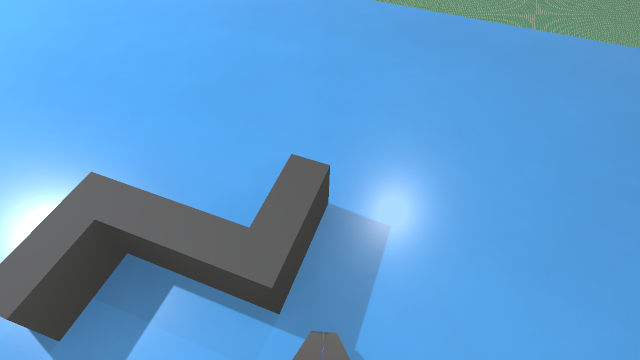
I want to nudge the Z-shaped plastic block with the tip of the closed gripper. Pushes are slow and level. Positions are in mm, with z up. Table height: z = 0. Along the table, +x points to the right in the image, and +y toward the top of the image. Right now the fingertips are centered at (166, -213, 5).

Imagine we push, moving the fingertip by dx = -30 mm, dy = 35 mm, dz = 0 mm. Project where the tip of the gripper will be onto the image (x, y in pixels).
(256, 256)

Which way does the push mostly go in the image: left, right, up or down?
up

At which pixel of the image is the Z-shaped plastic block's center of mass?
(183, 241)

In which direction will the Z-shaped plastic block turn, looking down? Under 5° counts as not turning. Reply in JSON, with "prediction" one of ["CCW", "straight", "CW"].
{"prediction": "CCW"}
